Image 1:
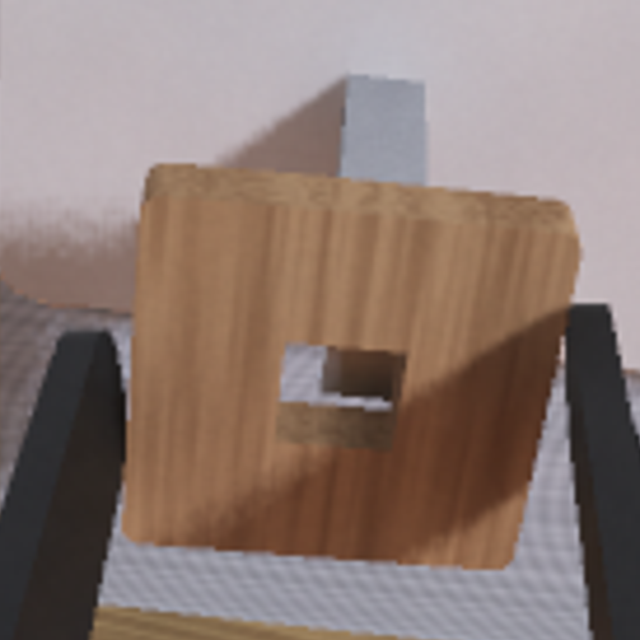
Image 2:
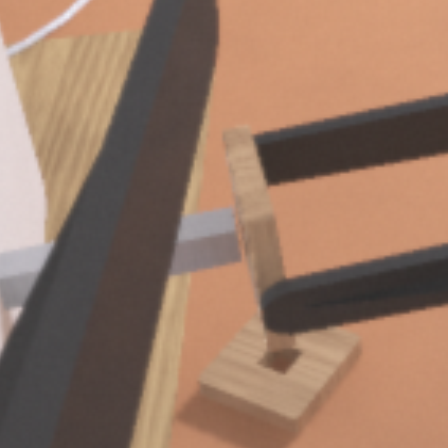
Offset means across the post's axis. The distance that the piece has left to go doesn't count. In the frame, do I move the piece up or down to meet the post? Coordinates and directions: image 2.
up

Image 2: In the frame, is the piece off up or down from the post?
down

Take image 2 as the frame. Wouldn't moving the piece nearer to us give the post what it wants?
No

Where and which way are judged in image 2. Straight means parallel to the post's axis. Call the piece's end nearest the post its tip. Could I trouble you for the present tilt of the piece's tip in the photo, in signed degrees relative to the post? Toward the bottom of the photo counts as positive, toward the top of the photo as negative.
+2°

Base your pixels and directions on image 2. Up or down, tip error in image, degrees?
Down 2°

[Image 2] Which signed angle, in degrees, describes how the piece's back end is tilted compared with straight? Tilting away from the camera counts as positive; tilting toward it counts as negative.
+3°
